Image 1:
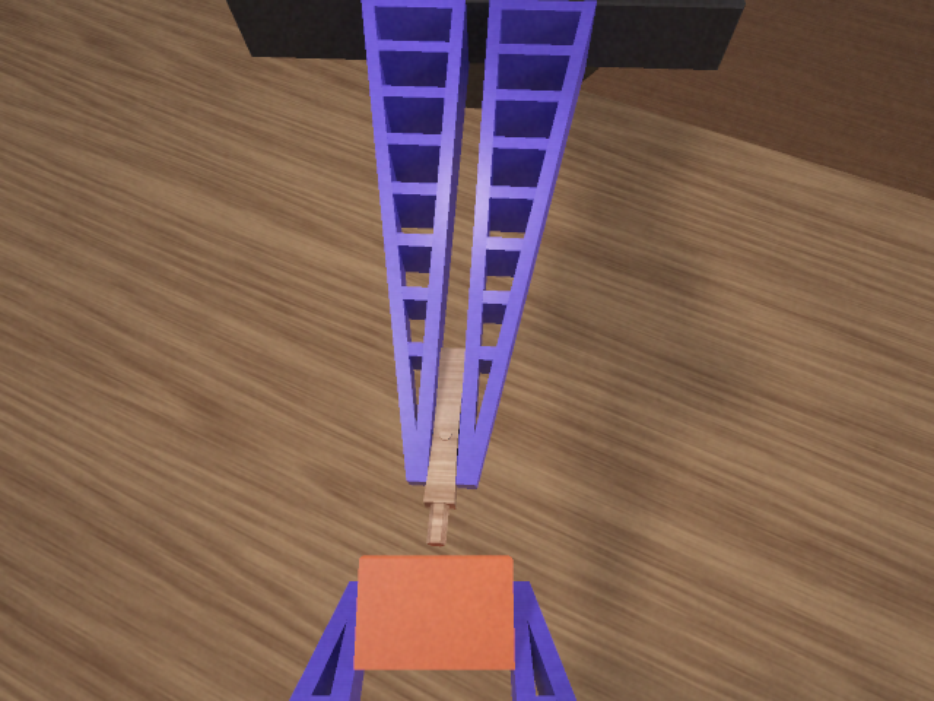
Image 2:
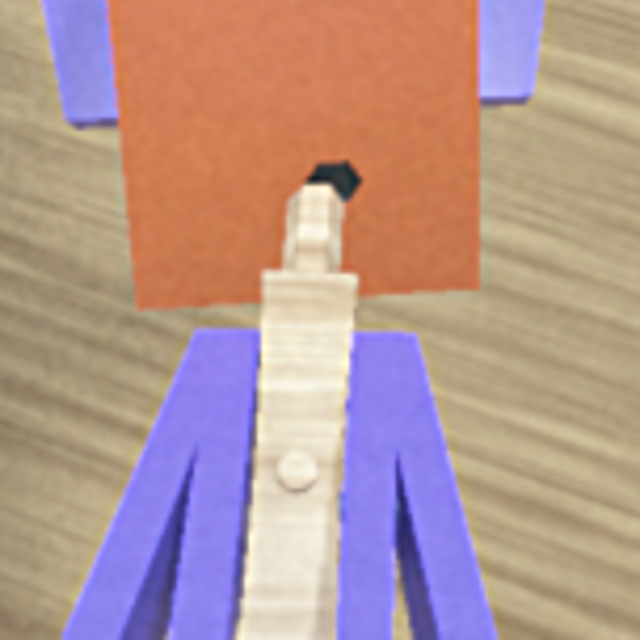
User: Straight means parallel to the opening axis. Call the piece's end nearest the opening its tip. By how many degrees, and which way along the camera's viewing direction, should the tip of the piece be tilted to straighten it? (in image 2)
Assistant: 9° away from the camera
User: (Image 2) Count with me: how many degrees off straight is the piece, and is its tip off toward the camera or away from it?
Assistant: 9 degrees, toward the camera.
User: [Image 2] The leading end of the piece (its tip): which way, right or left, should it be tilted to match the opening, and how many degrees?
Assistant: Left, 4°
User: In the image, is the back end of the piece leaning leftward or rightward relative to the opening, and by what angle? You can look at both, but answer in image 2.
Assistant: Leftward, 4°
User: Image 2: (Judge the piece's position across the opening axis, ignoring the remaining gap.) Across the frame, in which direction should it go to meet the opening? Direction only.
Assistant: right
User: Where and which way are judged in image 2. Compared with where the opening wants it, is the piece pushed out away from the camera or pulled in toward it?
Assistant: Pulled in
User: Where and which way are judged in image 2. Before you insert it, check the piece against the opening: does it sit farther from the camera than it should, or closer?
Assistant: Closer
